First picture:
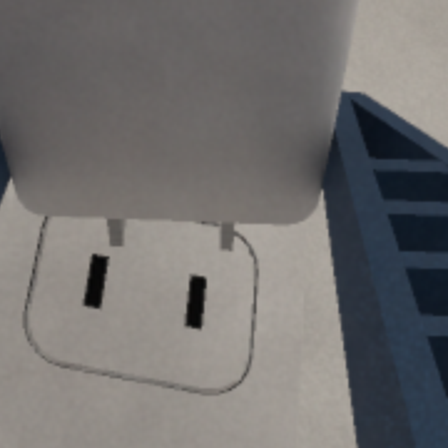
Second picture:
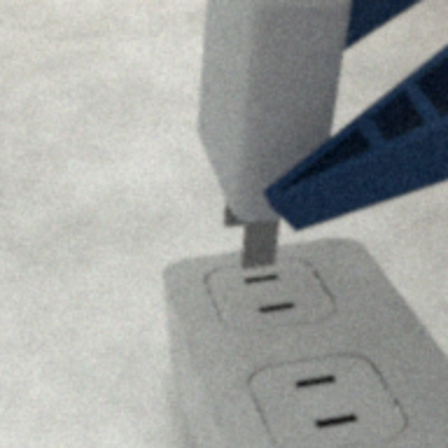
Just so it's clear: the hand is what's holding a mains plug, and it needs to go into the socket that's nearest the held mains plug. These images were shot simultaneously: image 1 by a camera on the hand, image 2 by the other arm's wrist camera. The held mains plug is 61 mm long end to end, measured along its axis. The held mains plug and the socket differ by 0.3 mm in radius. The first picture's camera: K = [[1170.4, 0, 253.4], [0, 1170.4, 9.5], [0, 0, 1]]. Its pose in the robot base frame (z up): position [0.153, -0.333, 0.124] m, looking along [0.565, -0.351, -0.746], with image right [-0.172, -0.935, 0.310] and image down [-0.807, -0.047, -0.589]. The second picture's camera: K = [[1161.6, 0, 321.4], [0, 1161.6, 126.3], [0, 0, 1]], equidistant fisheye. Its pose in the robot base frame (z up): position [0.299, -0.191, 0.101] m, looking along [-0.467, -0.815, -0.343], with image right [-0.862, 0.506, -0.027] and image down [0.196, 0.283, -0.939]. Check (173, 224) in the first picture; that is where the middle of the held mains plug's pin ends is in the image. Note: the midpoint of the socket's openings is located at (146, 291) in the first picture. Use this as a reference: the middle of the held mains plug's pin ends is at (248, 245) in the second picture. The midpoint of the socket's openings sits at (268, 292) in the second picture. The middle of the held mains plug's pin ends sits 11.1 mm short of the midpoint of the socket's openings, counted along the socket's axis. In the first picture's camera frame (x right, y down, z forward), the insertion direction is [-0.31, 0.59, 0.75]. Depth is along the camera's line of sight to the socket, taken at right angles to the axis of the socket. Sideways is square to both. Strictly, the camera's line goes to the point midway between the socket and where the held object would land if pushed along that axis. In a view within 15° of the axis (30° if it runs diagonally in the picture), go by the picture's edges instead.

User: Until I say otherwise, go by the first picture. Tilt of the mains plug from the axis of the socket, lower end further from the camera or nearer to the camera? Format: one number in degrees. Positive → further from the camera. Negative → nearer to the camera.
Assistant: 10

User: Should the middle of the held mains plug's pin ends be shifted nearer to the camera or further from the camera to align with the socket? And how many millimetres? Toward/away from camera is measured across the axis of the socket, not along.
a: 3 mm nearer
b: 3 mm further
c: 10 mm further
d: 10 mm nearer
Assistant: a

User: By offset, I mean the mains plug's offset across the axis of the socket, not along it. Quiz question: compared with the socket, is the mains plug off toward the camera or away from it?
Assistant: Away from it

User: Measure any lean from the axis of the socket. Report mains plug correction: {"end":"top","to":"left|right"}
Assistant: {"end":"top","to":"right"}

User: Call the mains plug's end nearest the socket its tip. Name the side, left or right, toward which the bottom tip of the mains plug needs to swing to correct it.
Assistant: left

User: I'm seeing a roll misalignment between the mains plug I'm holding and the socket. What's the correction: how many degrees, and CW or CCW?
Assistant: 4° CW

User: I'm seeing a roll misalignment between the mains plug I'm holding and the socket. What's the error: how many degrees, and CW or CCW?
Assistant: 4° CCW
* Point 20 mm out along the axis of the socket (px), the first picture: (190, 217)
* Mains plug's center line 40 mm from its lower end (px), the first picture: (167, 36)
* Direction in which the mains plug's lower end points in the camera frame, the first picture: [-0.04, 0.57, 0.82]
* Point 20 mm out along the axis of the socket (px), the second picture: (264, 200)
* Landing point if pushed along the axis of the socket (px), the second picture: (251, 295)
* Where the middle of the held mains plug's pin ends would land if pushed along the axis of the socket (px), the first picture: (150, 265)

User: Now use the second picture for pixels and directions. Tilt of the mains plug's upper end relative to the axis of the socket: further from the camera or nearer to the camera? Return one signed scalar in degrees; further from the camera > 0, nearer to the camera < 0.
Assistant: -14

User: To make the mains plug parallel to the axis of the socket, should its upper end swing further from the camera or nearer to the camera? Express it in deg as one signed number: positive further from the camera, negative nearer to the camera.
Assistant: 14
